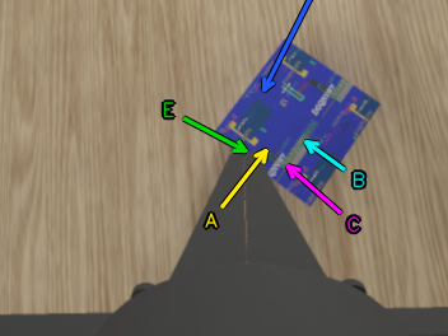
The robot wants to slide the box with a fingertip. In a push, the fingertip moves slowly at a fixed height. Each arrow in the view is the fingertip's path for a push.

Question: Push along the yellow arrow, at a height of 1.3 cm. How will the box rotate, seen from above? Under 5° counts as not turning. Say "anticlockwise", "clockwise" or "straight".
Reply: straight
